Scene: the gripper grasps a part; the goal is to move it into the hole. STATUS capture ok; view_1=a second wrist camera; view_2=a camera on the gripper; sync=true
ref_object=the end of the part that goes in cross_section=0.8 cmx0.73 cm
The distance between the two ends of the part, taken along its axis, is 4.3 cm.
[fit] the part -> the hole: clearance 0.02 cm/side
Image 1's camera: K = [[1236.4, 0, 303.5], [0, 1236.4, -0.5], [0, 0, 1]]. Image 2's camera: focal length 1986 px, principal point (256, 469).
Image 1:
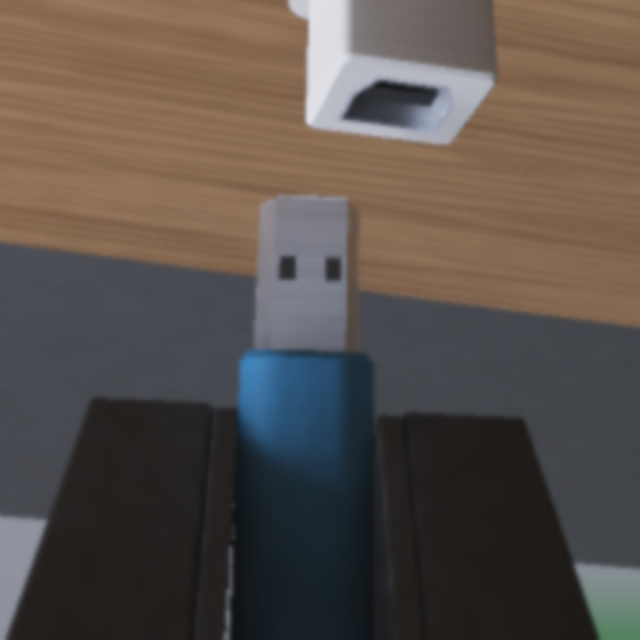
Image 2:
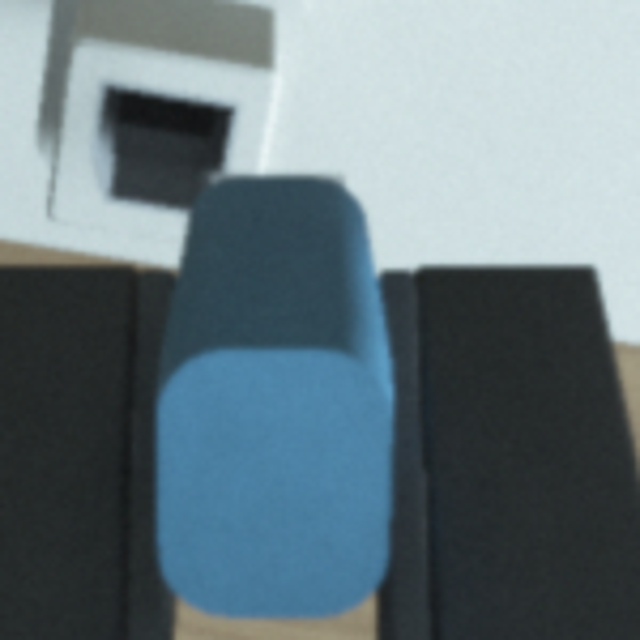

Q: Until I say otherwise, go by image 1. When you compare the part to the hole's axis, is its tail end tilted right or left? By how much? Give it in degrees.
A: left, 1 degree
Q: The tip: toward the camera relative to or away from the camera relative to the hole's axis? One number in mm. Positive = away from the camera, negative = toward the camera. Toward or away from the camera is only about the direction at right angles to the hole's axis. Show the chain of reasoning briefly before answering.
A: Image 1: tip at (309, 206), hole at (399, 105)
Image 2: tip at (277, 230), hole at (161, 151)
Let g be the gap along the axis, d the offset away from image 1's camera, and s the offset to the right in image 1
s ≈ -7.5 mm
In image 1 it looks 8.1 mm out along the axis: 0.88 g + 0.48 d + 0.02 s = 8.1
In image 2 it looks 3.8 mm out along the axis: 0.38 g - 0.9 d + 0.21 s = 3.8
Solving: g = 10.3 mm, d = -1.6 mm
Answer: -1.6
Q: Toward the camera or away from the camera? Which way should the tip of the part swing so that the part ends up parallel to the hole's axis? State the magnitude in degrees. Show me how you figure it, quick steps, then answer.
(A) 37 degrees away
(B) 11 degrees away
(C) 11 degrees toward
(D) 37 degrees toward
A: If it were straight, the part would be seen about 66° from end-on
It's seen about 77° from end-on
Its tail end leans 77 - 66 = 11° away from the camera, so its tip points toward the camera
Answer: B
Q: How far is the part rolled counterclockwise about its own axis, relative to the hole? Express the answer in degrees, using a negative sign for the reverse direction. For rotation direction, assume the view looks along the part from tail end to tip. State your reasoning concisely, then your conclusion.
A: Across its tip, its midline runs from (260, 204) to (358, 208)
Matched to the hole, that would run from (261, 202) to (357, 210)
So it's rolled about 10° counterclockwise
Answer: 10
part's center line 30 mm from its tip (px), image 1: (299, 618)
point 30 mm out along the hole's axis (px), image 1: (406, 465)
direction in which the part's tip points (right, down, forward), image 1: [0.03, -0.92, 0.39]
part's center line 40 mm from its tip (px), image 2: (274, 461)
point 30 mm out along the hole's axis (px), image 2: (133, 370)
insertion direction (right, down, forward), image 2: [0.01, -0.52, 0.85]
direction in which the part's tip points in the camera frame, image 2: [0.01, -0.36, 0.93]
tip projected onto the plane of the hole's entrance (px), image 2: (277, 165)
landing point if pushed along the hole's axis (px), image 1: (312, 95)
